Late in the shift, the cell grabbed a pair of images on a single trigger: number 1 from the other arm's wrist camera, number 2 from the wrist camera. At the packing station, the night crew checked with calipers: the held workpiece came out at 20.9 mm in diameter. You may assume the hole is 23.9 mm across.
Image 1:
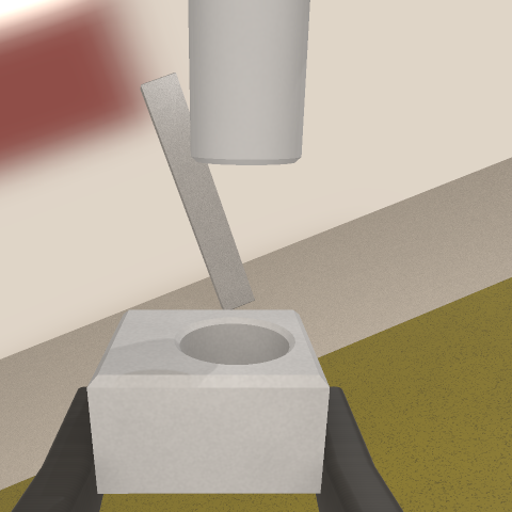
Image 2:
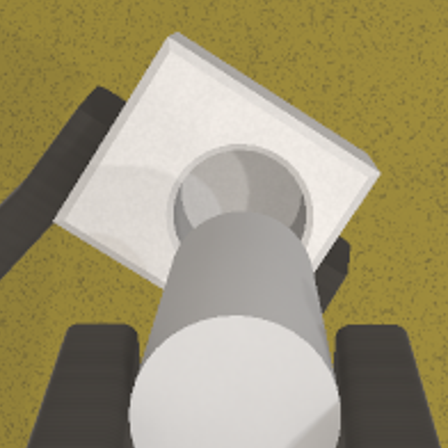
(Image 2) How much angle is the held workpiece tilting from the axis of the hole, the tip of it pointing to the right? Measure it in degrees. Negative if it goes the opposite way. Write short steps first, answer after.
Tip at [241, 280]
50 mm back along its center line: [235, 407]
If it were straight, that would be at [235, 407]
The difference has a component of 0.0 px to the left
At about 9.91 px/mm, that's 0.0 / 9.91 = 0.0 mm
Its tail end leans asin(0.0 / 50) = 0° that way
=> 0
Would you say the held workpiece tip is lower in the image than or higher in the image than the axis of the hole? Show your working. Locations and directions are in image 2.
Tip at [241, 280], hole at [239, 217]
Gap along the axis ≈ 37.0 mm
Pushed straight in, it lands at [244, 226]
Its miss has a component of 9.8 px toward the bottom of the picture
Scale that way ≈ 5.49 px/mm
Offset = 9.8 / 5.49 = 1.8 mm
=> lower
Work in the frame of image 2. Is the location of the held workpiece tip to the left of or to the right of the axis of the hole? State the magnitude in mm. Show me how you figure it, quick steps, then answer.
Tip at [241, 280], hole at [239, 217]
Gap along the axis ≈ 37.0 mm
Pushed straight in, it lands at [244, 226]
Its miss has a component of 4.5 px to the right
Scale that way ≈ 5.61 px/mm
Offset = 4.5 / 5.61 = 0.8 mm
=> right, 0.8 mm
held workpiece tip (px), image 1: [245, 161]
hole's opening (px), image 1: [234, 338]
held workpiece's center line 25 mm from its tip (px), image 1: [248, 10]
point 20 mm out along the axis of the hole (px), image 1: [235, 248]
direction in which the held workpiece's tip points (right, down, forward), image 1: [0.00, 0.93, 0.36]
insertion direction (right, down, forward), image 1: [0.00, 0.93, 0.36]
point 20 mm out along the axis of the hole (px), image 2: [238, 242]
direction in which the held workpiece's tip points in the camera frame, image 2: [-0.01, -0.18, 0.98]
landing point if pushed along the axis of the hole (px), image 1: [242, 340]
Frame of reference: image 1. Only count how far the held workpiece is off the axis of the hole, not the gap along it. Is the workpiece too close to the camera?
Yes.
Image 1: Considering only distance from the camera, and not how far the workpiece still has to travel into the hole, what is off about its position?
It is too close to the camera
